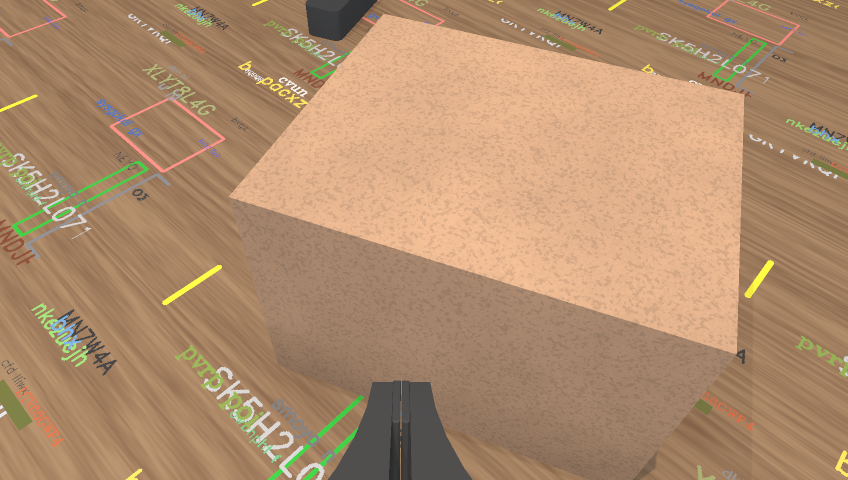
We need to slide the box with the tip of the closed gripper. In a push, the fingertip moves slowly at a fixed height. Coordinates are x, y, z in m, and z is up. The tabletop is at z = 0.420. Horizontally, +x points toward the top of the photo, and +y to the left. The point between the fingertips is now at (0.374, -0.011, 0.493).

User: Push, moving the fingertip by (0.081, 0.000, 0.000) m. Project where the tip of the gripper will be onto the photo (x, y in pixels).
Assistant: (406, 161)

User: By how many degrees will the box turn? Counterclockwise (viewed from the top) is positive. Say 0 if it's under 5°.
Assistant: -25

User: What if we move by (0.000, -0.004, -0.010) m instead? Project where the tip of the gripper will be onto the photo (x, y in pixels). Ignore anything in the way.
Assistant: (419, 429)

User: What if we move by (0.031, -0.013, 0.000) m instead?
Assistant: (456, 295)
